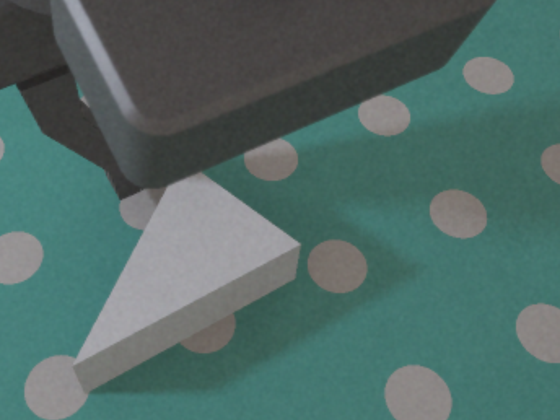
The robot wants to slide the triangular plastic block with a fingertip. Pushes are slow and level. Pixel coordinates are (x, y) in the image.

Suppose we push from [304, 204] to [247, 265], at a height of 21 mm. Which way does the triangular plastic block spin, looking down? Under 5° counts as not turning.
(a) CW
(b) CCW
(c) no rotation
a
